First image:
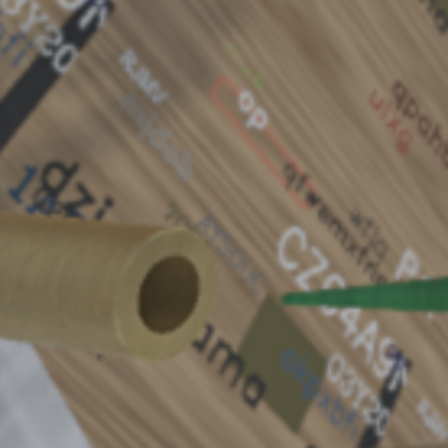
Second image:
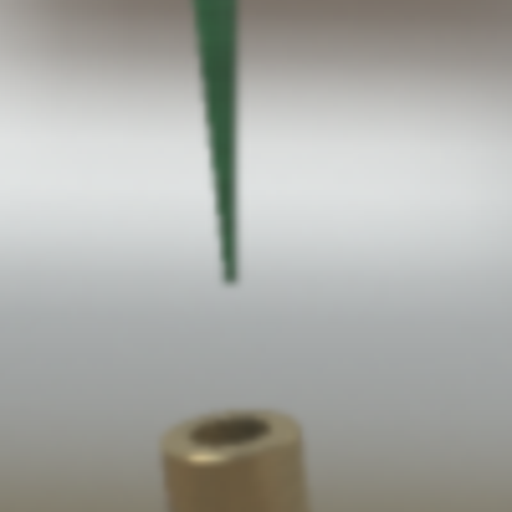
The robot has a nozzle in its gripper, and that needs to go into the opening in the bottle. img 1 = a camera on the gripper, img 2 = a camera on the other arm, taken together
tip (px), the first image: [285, 299]
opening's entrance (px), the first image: [169, 294]
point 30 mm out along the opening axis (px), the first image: [346, 315]
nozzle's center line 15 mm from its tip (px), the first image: [379, 296]
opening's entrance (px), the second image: [230, 432]
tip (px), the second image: [230, 283]
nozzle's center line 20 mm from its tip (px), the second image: [221, 110]
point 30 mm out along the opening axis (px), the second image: [200, 185]
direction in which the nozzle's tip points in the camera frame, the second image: [0.05, 0.96, 0.27]
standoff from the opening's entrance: 18.0 mm
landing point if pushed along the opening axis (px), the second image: [248, 430]
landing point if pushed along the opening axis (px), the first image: [182, 287]

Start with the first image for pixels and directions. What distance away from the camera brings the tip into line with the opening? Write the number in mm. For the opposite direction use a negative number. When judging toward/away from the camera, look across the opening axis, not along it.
-1.9

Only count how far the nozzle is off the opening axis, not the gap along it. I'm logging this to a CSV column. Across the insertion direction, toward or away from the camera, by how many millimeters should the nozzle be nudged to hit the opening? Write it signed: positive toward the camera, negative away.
1.9

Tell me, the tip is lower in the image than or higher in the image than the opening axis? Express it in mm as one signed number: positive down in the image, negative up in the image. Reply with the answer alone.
-1.1

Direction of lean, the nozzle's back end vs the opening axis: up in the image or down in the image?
up

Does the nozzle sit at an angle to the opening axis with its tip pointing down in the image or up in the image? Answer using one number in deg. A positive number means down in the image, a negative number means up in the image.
6

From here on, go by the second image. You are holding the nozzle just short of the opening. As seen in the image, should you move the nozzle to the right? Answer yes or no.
No

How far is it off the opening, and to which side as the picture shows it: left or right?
2.1 mm to the right
